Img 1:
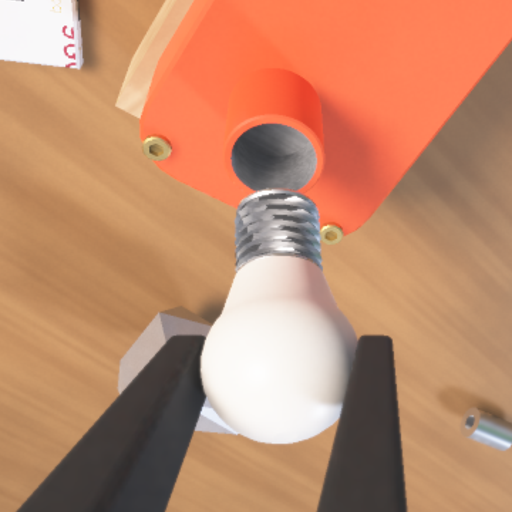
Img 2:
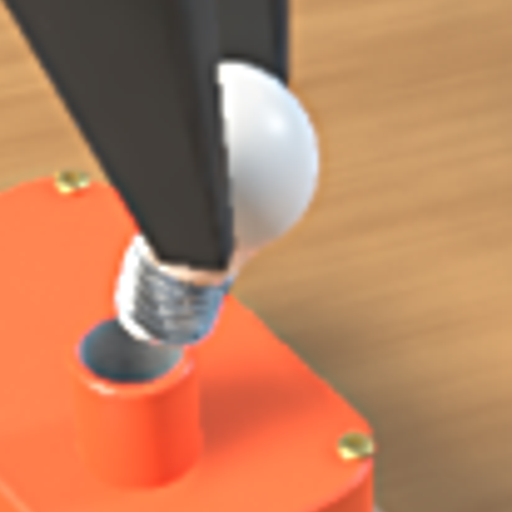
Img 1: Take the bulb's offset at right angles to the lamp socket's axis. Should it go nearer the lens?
Yes
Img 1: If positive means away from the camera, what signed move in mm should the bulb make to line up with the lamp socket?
-5.1 mm
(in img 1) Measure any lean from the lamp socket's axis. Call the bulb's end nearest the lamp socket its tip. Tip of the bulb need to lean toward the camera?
No
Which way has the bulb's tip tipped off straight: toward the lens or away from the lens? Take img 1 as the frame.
Toward the lens, by 18°.
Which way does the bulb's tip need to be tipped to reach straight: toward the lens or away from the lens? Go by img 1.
Away from the lens, by 18°.
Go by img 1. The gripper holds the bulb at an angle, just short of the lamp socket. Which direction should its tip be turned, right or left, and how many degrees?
Right, 2 degrees
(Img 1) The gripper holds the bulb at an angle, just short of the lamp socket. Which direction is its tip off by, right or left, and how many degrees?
Left, 2 degrees
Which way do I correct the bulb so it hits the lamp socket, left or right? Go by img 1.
left
